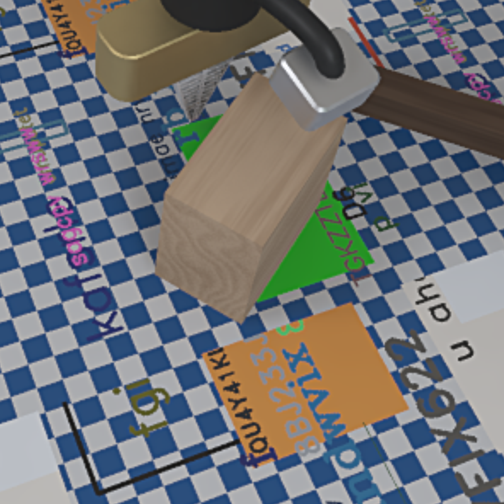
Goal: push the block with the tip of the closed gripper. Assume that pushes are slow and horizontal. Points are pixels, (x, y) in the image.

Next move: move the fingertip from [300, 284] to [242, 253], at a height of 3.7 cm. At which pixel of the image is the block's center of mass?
[248, 198]

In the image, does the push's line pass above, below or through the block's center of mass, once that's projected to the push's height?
Below it

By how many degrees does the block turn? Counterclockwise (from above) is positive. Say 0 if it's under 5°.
-20
